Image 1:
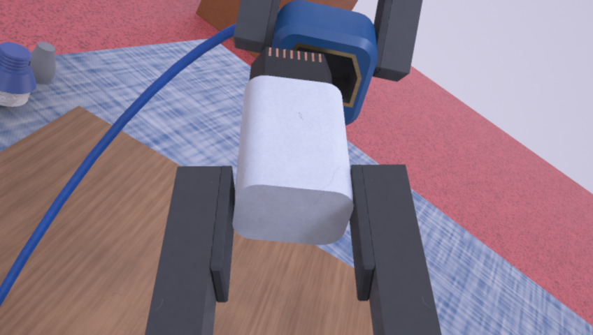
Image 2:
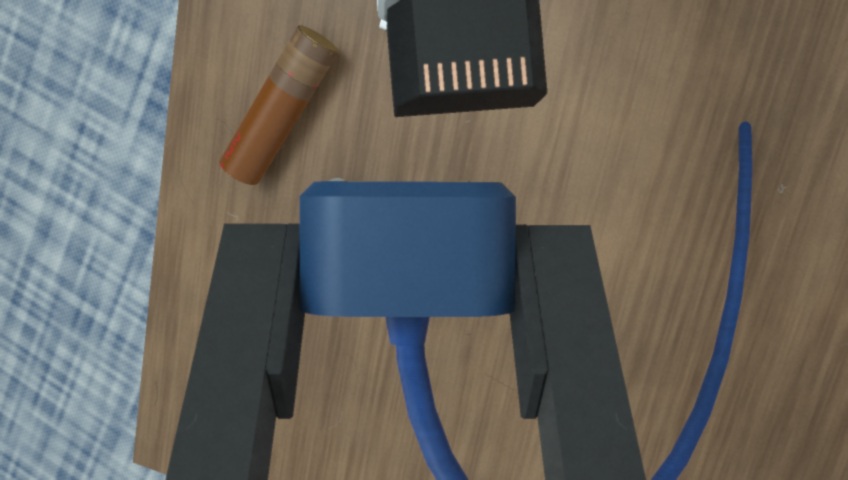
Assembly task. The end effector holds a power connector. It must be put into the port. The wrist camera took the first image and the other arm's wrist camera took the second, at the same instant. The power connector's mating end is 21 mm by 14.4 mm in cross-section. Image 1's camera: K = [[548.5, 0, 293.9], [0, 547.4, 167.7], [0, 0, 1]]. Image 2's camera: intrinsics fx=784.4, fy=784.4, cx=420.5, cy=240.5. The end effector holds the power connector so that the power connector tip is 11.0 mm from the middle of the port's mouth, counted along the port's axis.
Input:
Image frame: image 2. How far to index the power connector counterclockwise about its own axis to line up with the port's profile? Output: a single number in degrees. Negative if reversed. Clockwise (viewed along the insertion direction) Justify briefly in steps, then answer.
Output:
Across its tip, its midline runs from (395,108) to (545,97)
Matched to the port, that would run from (395,109) to (546,96)
So it's rolled about 2° counterclockwise
Answer: -2
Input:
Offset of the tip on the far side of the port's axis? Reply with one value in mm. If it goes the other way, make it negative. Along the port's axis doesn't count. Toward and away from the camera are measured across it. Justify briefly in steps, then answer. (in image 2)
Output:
Image 2: tip at (470,102), port at (408,182)
Image 1: tip at (290,73), port at (319,75)
Let g be the gap along the axis, d the offset away from image 2's camera, and s the offset to the right in image 2
s ≈ 8.8 mm
In image 2 it looks 11.0 mm out along the axis: 1.0 g - 0.01 d = 11.0
In image 1 it looks -0.1 mm out along the axis: 0.51 g + 0.84 d - 0.19 s = -0.1
Solving: g = 11.0 mm, d = -4.8 mm
Answer: -4.8
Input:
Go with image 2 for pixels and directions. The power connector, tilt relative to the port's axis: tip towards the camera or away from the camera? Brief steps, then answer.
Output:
Tip at (470,102)
10 mm back along its center line: (464,31)
If it were straight, that would be at (471,29)
The difference has a component of 1.2 px away from the camera
At about 1.48 px/mm, that's 1.2 / 1.48 = 0.8 mm
Its rear end leans asin(0.8 / 10) = 5° that way, so its tip points towards the camera
Answer: Towards
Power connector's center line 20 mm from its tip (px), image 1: (291,123)
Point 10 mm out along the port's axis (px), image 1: (318,94)
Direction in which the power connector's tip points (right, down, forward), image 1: [-0.01, -0.72, 0.70]
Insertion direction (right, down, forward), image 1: [0.06, -0.64, 0.76]
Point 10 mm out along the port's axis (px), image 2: (408,112)
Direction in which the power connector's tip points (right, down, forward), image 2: [0.09, 1.00, -0.02]
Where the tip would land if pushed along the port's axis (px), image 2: (469,182)
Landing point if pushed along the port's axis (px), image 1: (293,52)
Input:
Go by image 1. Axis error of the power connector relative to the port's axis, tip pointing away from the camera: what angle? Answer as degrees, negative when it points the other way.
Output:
-5
